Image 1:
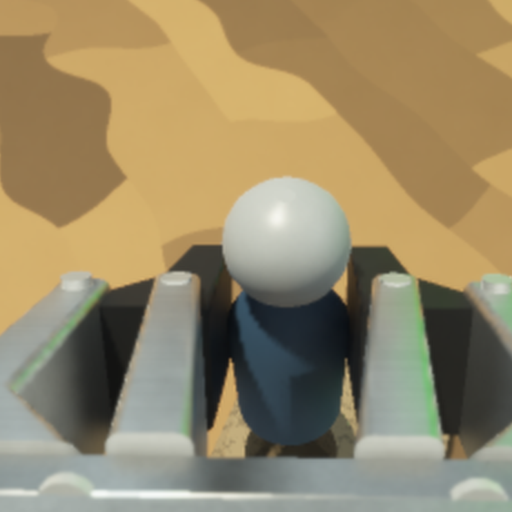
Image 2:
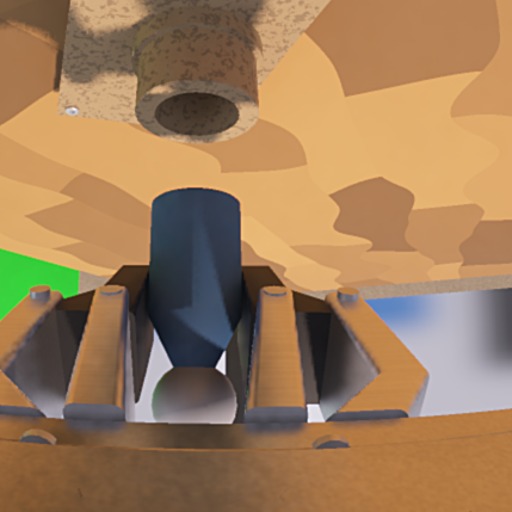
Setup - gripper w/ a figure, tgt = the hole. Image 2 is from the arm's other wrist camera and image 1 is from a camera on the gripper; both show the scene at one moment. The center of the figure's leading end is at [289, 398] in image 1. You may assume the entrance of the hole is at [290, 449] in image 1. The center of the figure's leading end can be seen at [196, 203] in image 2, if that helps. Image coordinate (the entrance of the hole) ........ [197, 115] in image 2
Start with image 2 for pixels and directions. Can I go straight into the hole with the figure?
Yes. It's lined up and straight, so slide it straight in.

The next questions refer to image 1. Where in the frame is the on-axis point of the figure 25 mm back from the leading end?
[288, 333]

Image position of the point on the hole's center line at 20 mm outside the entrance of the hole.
[290, 411]

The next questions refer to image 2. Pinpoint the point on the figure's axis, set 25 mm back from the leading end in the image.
[195, 300]

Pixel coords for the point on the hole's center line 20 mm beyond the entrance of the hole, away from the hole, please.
[196, 181]

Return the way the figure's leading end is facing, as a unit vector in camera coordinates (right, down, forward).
[0.01, -0.99, 0.17]

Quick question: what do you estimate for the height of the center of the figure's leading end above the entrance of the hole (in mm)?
26.4

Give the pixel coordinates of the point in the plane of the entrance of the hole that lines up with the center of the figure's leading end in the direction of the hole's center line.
[197, 115]

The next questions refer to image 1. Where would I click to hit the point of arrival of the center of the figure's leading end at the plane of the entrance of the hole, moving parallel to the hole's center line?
[290, 449]

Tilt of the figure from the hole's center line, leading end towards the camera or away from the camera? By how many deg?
0.0 degrees
